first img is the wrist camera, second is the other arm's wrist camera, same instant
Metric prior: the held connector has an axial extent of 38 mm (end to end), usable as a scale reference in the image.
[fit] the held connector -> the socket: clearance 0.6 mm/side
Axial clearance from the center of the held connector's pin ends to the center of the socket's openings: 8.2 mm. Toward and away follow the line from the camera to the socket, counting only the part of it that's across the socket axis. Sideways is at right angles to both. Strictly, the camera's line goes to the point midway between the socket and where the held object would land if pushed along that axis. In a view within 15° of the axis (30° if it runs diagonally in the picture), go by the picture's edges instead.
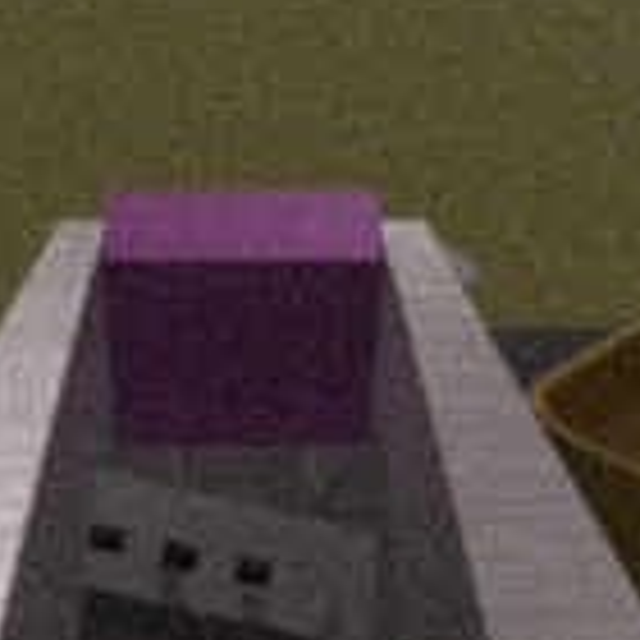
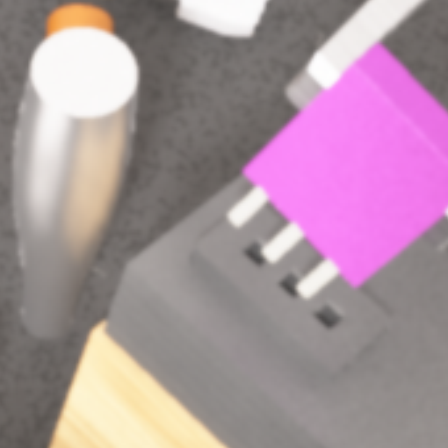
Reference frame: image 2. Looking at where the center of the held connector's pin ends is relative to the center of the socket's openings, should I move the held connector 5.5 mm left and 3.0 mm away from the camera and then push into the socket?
No. That move goes the wrong way. Swing the held connector's back end 16 deg left and 13 deg toward the camera, pivoting on its leading end. Twist it 6 deg clockwise, as seen from its back end. Move the held connector 5.5 mm right and 3.0 mm away from the camera. Then push it straight in.
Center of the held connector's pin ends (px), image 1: [242, 476]
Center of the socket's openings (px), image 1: [182, 555]
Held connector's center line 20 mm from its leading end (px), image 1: [242, 351]
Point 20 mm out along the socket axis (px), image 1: [223, 401]
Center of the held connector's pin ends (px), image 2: [270, 253]
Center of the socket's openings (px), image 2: [293, 282]
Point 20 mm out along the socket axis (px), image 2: [331, 214]
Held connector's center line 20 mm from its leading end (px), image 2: [348, 182]
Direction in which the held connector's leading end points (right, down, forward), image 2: [-0.45, 0.47, 0.76]
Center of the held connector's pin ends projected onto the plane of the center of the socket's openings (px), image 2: [256, 280]
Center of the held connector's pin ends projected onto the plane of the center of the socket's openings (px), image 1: [225, 536]
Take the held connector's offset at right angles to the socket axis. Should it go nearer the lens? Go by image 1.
Yes
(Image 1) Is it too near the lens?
No
